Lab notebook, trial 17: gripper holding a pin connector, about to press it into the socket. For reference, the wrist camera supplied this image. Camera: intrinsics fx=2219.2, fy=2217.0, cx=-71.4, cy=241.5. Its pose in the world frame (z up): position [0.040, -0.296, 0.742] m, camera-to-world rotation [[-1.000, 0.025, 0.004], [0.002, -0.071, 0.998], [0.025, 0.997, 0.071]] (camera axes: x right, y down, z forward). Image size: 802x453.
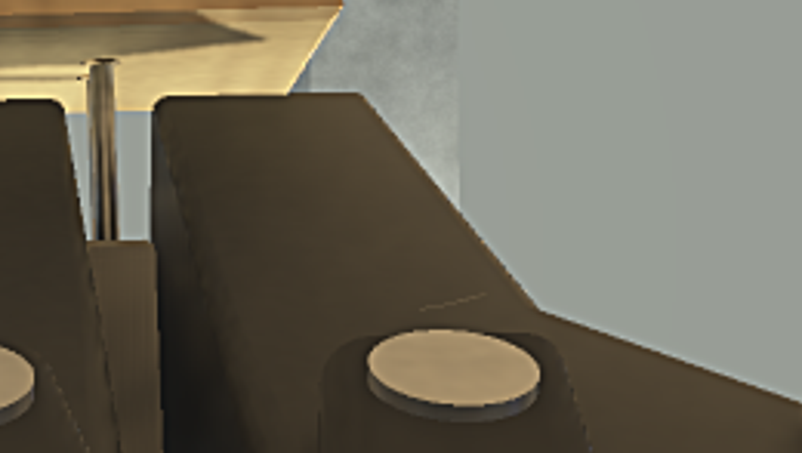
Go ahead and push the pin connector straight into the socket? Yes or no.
Yes. It's lined up and straight, so push it straight in.
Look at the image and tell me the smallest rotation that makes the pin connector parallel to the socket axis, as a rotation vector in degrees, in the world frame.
[0, 0, 0]
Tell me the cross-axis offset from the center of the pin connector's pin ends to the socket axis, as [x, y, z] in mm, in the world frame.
[0.0, 0.0, 0.0]
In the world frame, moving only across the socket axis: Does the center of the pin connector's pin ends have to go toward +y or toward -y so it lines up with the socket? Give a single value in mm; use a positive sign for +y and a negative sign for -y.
0.0
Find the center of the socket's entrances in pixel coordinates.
(98, 70)
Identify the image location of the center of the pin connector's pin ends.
(99, 74)
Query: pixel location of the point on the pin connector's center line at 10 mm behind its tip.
(107, 305)
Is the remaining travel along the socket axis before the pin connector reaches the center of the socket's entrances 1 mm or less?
Yes
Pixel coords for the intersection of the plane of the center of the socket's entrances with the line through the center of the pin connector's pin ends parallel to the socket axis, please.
(99, 70)
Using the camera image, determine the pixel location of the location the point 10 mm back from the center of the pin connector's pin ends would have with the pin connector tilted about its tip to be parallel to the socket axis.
(108, 305)
